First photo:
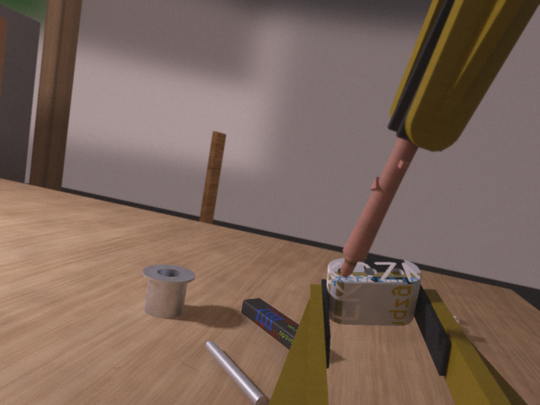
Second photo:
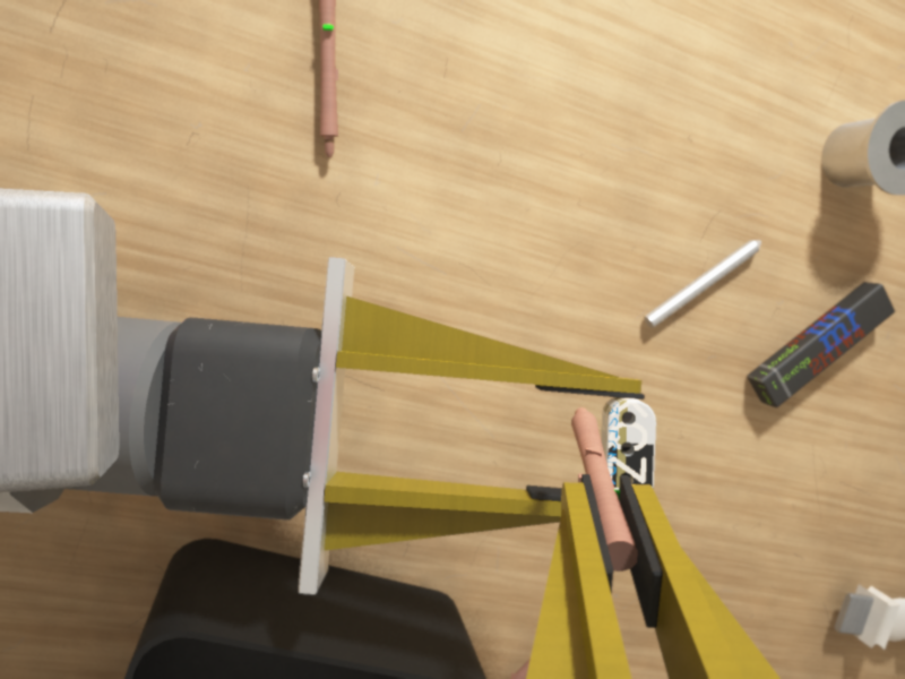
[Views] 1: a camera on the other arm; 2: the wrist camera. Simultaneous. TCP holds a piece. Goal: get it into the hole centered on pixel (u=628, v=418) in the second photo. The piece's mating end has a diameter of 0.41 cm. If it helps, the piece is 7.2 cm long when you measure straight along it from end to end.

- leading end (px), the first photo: (343, 275)
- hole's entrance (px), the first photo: (343, 271)
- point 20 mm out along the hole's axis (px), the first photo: (347, 225)
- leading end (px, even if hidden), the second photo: (580, 410)
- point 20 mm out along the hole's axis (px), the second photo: (637, 426)
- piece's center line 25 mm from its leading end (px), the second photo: (590, 448)
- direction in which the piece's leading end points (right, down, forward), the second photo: [0.08, -0.31, 0.95]
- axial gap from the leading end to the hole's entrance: 11 mm
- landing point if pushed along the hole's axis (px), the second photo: (578, 407)
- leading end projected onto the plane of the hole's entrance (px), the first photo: (341, 300)
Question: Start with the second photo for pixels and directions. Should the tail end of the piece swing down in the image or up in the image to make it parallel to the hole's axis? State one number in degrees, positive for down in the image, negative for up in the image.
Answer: -19
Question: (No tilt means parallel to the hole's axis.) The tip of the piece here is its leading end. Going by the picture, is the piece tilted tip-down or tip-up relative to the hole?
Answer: tip-up
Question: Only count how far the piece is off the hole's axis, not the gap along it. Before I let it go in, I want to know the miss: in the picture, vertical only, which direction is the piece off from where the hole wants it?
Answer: Up
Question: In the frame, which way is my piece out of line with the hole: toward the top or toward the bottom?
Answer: top
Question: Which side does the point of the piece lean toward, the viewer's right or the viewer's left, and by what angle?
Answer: The viewer's left, 3°
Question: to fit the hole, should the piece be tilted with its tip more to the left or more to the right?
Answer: right
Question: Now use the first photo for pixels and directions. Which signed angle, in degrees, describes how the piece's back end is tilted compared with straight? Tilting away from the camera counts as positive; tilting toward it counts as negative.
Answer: +7°
